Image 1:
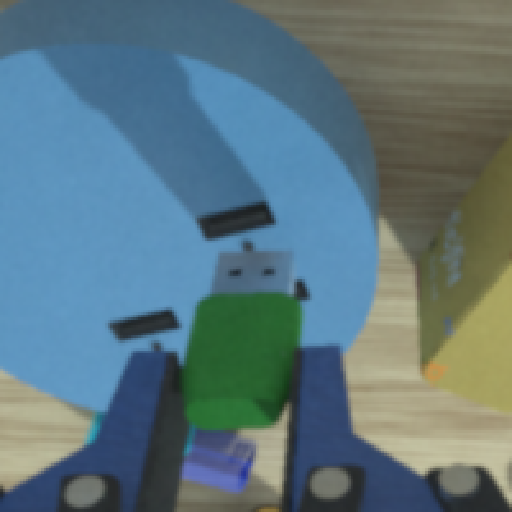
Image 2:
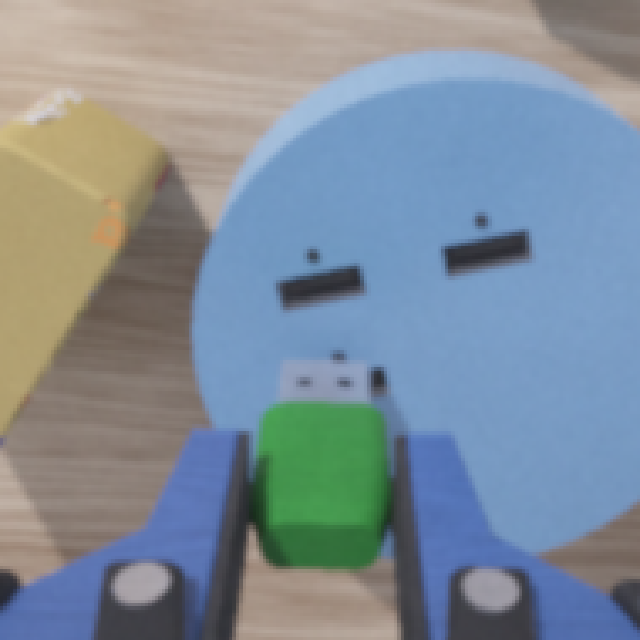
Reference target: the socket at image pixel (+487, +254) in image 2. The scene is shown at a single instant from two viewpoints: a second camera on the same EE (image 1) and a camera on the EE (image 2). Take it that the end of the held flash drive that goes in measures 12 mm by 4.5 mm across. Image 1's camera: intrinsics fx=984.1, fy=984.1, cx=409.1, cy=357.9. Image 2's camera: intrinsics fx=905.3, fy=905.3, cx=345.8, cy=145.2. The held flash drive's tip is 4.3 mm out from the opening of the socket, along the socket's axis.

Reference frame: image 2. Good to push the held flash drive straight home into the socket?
Not yet. Turn the held flash drive 14° counterclockwise, as seen from its back end. Shift the held flash drive 25.1 mm right and 12.8 mm closer to the camera. Then guide it straight in.
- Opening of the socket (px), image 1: (144, 325)
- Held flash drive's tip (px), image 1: (257, 261)
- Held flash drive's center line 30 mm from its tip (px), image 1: (236, 395)
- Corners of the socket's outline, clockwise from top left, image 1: (105, 323), (171, 308), (182, 328), (118, 342)
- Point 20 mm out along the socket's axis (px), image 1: (123, 409)
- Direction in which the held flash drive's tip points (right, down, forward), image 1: [-0.02, -0.69, 0.73]
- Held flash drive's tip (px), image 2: (324, 374)
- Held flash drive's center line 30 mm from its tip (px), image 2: (320, 522)
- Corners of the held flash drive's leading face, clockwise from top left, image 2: (281, 359), (367, 360), (366, 388), (281, 387)
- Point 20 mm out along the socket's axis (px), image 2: (513, 320)
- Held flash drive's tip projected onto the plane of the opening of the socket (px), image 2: (325, 358)
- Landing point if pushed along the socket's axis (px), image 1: (259, 244)
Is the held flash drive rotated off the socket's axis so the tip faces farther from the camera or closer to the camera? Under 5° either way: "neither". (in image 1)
neither
